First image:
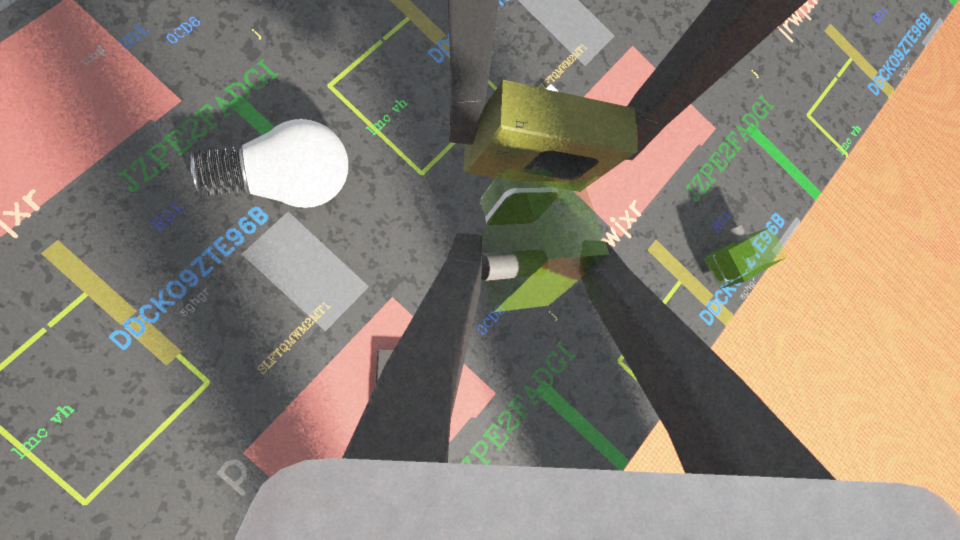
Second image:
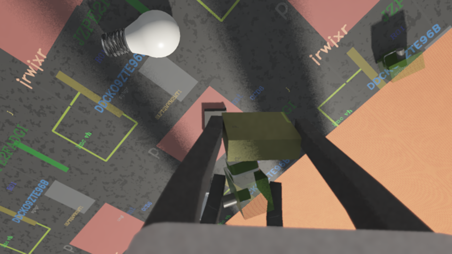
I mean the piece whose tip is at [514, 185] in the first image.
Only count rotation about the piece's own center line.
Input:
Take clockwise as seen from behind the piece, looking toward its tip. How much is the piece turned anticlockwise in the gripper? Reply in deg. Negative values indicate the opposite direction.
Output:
-22
